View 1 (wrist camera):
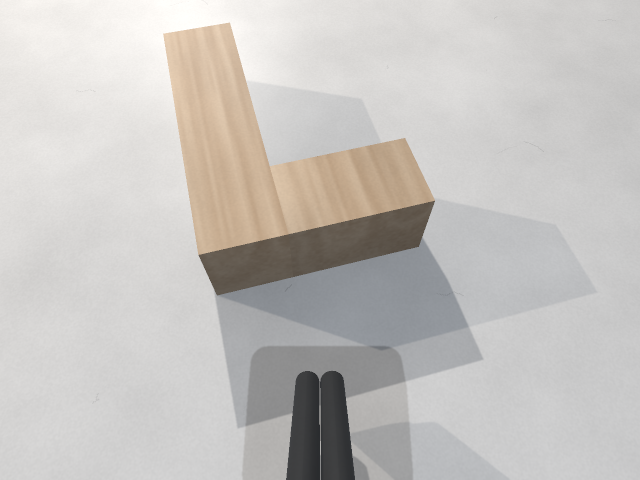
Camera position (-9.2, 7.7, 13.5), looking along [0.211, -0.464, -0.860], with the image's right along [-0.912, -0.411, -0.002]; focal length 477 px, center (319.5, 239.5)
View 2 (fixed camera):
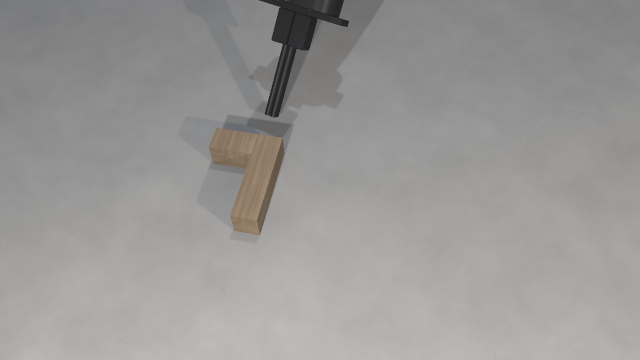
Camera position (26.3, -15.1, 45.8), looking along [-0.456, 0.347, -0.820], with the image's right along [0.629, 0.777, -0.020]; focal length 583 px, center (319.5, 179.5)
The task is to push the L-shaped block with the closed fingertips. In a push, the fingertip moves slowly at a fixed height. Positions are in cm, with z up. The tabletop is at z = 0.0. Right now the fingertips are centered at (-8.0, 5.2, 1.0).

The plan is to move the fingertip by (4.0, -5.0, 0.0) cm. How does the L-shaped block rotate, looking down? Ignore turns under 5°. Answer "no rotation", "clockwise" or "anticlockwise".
no rotation

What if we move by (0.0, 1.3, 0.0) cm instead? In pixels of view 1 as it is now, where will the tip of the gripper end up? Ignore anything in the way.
(297, 443)

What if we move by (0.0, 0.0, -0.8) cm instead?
(319, 399)

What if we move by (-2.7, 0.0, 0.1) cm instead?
(419, 438)

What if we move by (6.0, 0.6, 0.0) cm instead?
(113, 320)

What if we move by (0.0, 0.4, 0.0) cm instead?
(312, 409)
